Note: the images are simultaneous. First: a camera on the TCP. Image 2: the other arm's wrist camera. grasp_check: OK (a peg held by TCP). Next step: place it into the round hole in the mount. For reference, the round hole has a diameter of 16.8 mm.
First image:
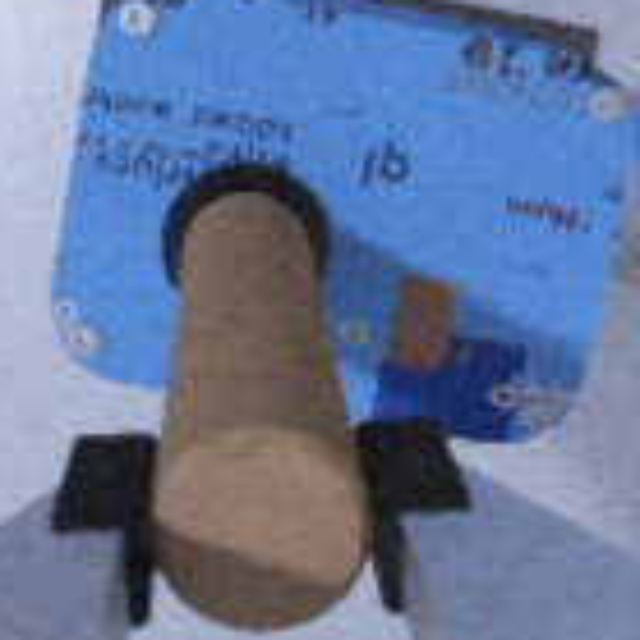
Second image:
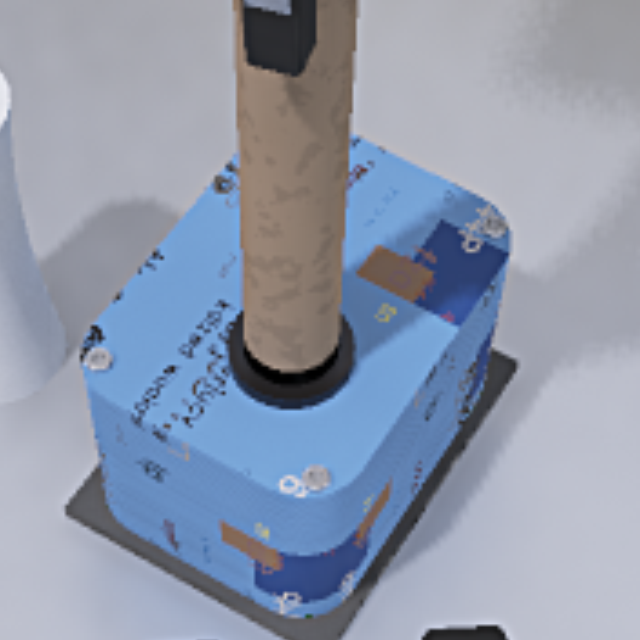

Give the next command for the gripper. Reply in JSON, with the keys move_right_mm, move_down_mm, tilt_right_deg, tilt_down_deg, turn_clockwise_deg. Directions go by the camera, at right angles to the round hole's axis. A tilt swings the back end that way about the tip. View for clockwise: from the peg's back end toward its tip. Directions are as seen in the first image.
{"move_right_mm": 0.0, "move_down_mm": 0.0, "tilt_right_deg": 0, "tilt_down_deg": 0, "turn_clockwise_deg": 0}
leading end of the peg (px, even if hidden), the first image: (246, 253)
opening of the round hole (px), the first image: (245, 247)
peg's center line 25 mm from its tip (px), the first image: (248, 297)
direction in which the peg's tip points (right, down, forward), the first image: [-0.06, -0.22, 0.97]
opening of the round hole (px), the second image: (291, 345)
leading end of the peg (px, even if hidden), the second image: (291, 334)
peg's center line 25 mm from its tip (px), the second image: (292, 243)
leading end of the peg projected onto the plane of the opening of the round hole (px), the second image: (291, 345)
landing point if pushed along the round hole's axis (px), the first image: (245, 247)
